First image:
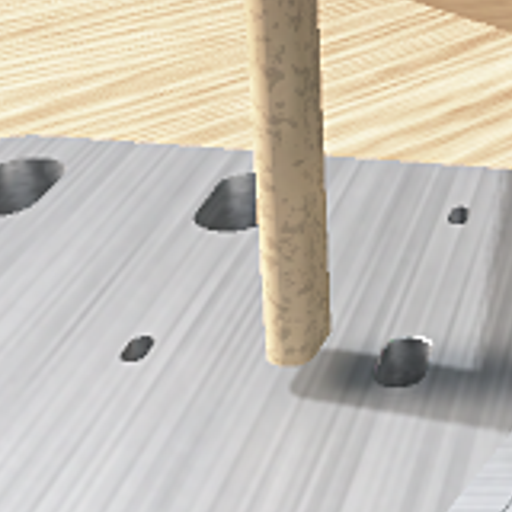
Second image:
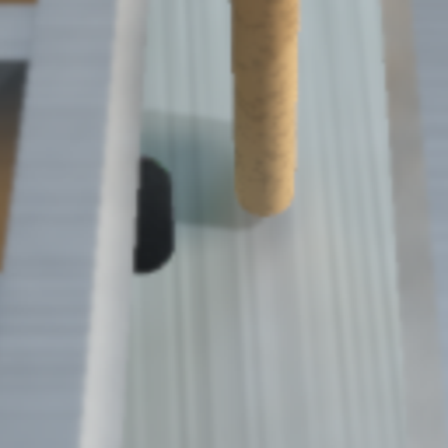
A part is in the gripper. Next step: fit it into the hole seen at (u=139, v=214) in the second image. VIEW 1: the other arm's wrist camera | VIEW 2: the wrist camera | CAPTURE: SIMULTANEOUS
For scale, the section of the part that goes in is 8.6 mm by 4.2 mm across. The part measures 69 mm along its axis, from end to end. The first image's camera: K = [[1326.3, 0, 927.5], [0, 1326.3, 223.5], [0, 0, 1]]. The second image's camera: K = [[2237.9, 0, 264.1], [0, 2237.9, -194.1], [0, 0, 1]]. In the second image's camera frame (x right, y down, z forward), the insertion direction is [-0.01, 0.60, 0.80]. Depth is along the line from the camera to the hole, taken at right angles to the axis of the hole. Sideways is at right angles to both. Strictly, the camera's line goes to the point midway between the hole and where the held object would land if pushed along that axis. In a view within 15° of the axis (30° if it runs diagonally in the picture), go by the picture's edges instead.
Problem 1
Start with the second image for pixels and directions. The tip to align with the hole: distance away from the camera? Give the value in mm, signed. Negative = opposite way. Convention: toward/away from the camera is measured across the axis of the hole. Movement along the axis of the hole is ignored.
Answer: -2
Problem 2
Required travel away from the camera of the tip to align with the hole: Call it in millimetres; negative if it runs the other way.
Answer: -2
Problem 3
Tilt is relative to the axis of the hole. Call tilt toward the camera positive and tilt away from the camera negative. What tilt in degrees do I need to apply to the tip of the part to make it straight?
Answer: +2°
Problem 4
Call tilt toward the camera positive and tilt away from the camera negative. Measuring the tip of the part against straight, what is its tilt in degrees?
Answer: -2°
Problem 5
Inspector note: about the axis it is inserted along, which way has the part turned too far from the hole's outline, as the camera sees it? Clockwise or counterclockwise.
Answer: clockwise
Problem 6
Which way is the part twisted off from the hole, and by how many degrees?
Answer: Clockwise, 4°
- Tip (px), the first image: [299, 343]
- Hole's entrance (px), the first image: [403, 361]
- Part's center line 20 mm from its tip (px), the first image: [289, 150]
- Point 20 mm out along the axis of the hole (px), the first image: [397, 180]
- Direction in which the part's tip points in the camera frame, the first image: [-0.15, 0.90, 0.41]
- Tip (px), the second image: [264, 160]
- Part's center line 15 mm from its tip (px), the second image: [264, 57]
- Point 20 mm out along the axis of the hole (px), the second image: [127, 70]
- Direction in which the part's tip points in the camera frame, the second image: [0.00, 0.57, 0.82]
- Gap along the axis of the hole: 3 mm
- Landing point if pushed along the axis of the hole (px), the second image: [264, 180]
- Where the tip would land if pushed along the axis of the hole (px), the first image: [301, 369]
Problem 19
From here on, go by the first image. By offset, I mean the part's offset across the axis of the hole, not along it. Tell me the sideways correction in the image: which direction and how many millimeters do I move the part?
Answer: Right, 9 mm
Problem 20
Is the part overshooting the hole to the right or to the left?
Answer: left
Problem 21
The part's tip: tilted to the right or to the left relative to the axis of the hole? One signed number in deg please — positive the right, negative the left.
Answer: -1
